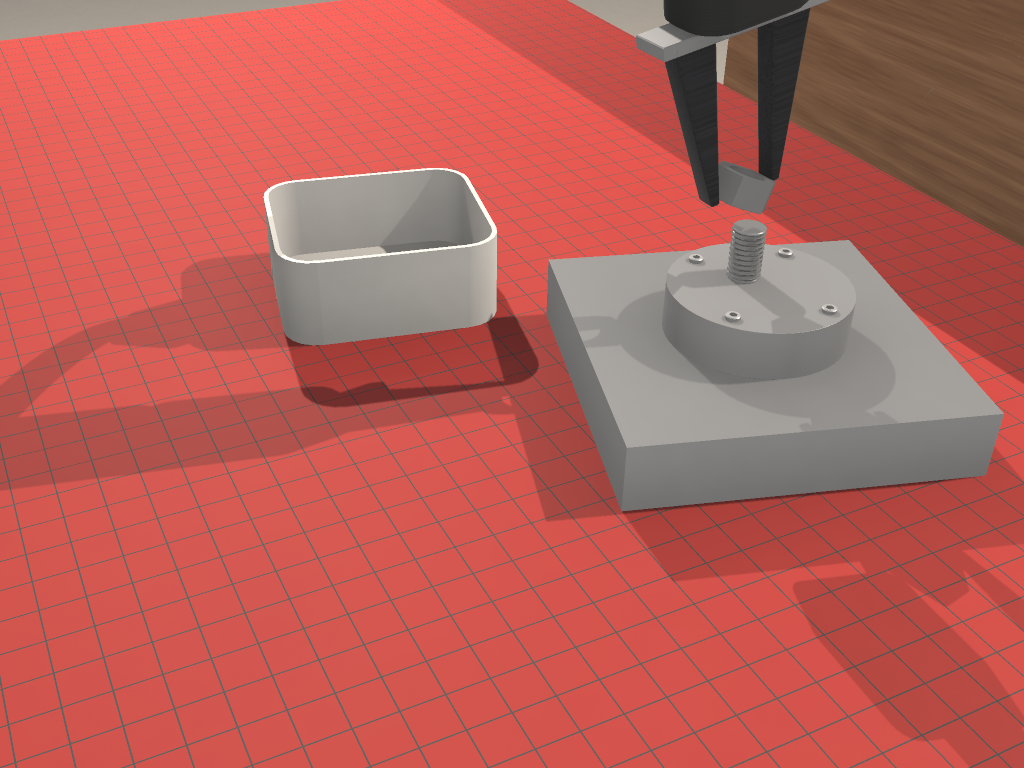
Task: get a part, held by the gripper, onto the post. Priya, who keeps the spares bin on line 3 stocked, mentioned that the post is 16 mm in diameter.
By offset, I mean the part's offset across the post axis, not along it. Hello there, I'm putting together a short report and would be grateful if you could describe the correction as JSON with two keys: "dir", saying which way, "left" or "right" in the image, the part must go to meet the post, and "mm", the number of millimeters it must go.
{"dir": "right", "mm": 7.8}
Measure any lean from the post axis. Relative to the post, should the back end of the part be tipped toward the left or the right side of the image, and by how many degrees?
Toward the left side, 15.2 degrees
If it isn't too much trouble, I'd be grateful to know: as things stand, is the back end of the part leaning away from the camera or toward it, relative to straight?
Away
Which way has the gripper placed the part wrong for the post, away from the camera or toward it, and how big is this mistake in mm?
Toward the camera, 4.5 mm.
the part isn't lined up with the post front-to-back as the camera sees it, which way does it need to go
back, away from the camera
